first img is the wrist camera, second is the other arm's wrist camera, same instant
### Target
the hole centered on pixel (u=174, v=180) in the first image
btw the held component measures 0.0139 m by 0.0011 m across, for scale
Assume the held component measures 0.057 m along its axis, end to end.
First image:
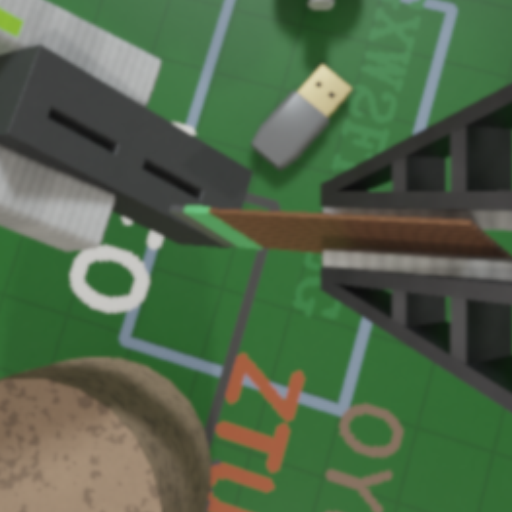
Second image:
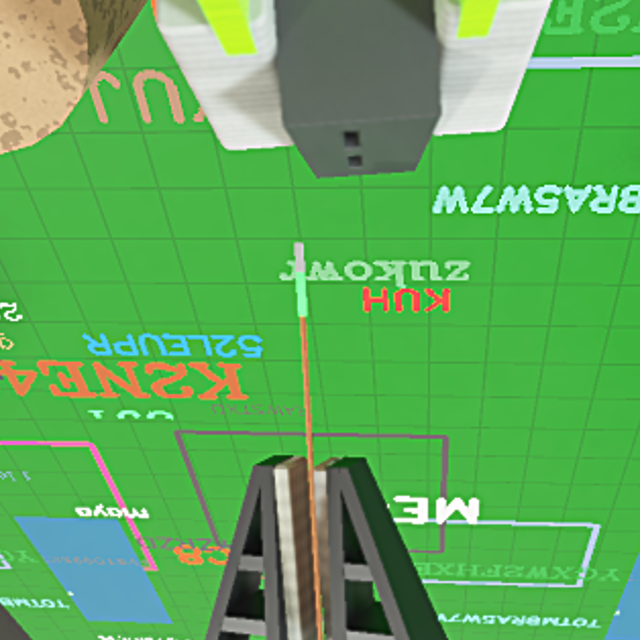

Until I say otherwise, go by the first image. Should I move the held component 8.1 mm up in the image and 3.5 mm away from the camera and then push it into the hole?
No. Twist the held component 4.2° counterclockwise, as seen from its tail end. Then make that move, and guide it straight in.

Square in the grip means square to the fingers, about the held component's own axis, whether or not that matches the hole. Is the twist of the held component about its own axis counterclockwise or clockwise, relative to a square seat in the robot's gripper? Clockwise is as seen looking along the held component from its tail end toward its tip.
Clockwise
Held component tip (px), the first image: [198, 226]
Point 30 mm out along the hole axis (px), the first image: [293, 178]
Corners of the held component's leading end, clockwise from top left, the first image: [171, 205], [225, 240], [223, 245], [168, 211]
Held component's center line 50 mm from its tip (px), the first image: [449, 243]
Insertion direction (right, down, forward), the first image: [-0.62, 0.00, 0.79]
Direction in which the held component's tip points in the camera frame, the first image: [-0.60, -0.02, 0.80]
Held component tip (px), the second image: [299, 244]
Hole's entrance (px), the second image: [354, 162]
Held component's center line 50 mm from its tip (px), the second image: [318, 586]
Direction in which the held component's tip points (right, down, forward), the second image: [-0.05, -1.00, -0.03]
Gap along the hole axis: 11.2 mm
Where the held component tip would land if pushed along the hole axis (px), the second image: [293, 166]
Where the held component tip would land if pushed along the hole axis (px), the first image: [158, 224]
